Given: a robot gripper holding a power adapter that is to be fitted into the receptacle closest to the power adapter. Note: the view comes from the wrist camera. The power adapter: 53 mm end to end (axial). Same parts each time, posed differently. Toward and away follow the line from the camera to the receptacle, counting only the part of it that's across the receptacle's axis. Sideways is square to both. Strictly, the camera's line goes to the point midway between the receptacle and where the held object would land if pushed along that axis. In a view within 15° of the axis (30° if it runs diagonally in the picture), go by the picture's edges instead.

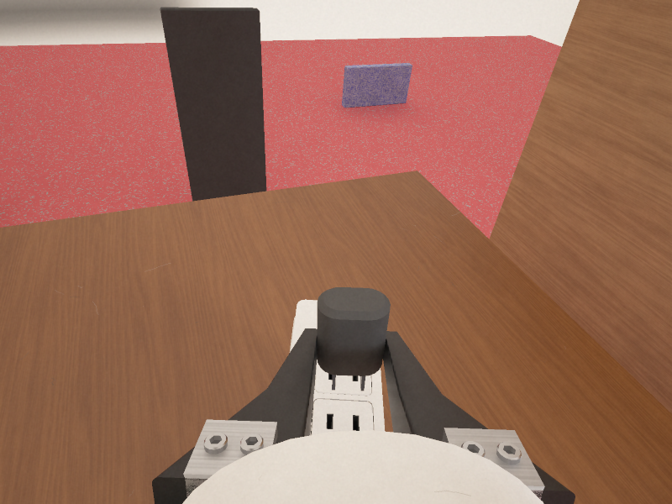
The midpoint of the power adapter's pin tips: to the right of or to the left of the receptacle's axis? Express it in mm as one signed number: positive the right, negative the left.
-0.4
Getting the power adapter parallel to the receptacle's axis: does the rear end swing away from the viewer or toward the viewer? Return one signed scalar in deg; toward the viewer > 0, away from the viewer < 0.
1.7
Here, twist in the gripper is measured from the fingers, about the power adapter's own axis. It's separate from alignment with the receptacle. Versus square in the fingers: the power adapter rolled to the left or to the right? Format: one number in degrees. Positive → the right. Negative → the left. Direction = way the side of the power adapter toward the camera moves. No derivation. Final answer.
0.0
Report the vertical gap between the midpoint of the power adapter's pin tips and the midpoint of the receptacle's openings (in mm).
28.0

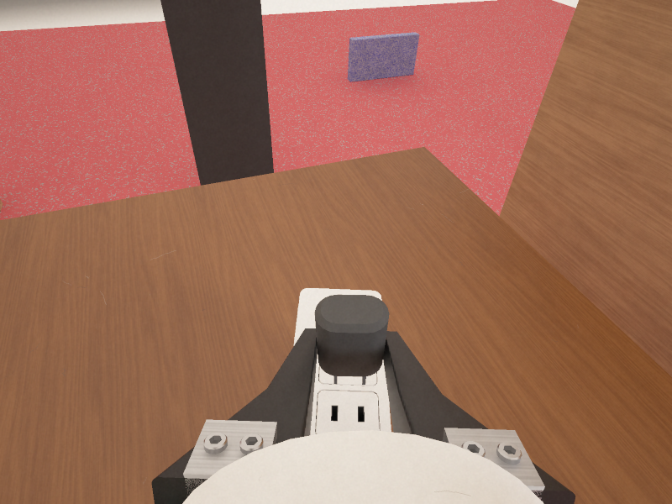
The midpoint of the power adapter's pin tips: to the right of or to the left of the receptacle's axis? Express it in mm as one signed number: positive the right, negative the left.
-0.9
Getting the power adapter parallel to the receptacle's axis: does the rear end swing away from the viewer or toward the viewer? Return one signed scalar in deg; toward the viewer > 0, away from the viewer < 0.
-4.1
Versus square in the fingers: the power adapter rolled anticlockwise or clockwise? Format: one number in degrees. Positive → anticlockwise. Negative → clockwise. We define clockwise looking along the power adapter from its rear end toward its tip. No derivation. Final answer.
0.0
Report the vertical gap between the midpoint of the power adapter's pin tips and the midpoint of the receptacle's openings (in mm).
21.4

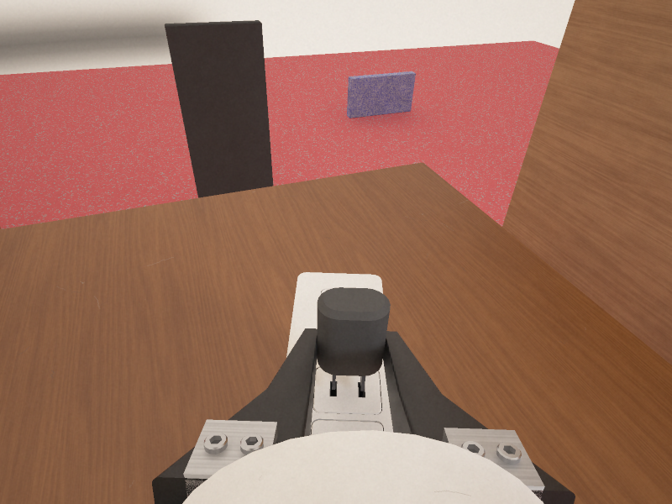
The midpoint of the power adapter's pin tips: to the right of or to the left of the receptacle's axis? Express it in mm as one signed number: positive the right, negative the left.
0.1
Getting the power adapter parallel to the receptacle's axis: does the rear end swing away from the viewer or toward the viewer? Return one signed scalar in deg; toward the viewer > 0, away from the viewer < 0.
0.0
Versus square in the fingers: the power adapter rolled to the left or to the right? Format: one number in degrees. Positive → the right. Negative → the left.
0.0
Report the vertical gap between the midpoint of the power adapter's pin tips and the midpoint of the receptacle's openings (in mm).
2.8

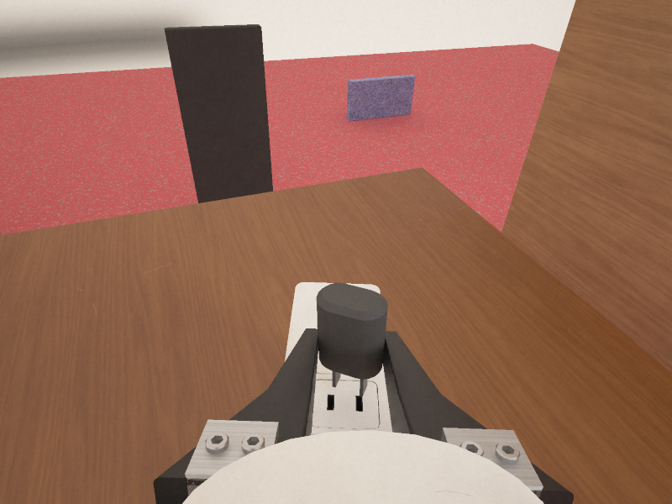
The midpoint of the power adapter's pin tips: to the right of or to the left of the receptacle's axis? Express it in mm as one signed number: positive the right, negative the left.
1.6
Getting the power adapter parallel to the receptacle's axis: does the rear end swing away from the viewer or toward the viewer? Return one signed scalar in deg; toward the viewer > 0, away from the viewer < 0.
2.1
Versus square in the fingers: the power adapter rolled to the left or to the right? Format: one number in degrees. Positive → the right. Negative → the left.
-20.7
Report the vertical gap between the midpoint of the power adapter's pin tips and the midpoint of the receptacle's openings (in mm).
6.3

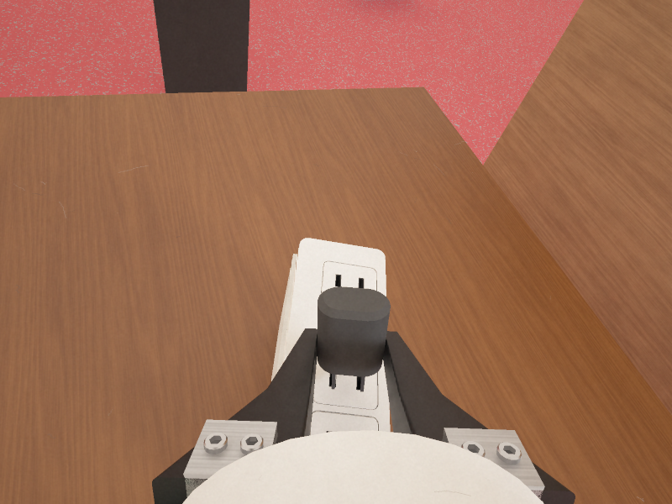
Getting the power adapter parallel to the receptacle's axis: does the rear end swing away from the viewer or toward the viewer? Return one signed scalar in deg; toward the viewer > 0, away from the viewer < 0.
8.7
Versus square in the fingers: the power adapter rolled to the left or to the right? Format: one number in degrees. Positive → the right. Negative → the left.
-3.6
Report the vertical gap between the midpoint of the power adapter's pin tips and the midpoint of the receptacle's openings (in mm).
4.0

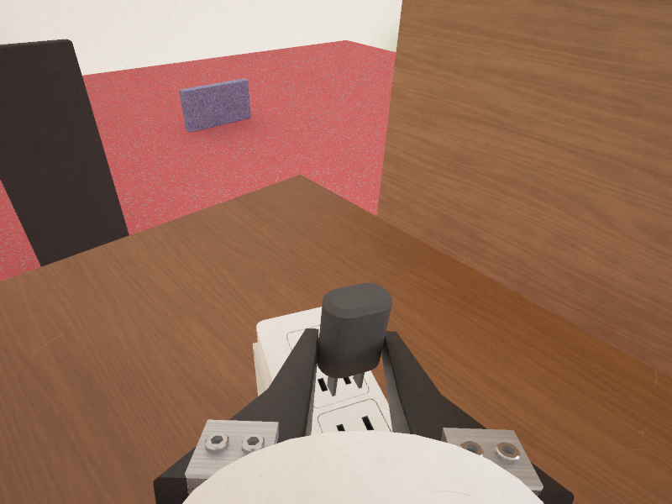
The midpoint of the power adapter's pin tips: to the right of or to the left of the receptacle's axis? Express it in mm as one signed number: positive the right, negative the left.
-6.9
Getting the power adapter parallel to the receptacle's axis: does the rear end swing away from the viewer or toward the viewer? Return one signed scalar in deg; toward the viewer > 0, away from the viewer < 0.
2.8
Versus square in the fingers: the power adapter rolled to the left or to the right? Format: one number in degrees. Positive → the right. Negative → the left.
23.9
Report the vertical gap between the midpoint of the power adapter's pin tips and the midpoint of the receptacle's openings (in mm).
20.6

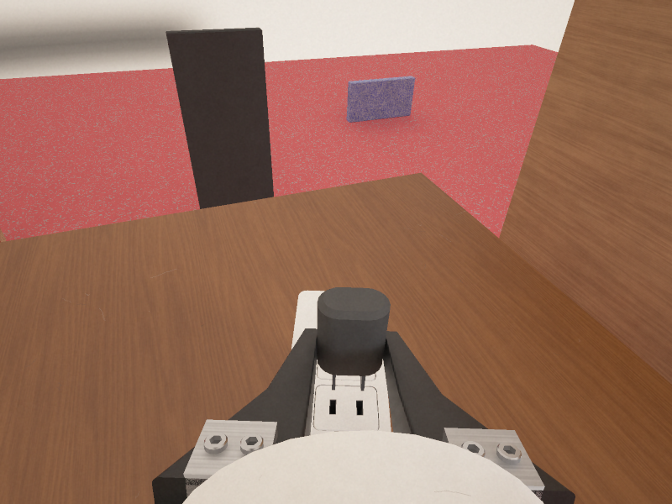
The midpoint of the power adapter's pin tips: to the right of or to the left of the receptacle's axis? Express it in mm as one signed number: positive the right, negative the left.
0.0
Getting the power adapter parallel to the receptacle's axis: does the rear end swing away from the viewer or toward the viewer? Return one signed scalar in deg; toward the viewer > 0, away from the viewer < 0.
0.0
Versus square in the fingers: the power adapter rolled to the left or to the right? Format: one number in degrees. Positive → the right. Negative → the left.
0.0
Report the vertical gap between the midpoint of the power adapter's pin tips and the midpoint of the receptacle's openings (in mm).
17.3
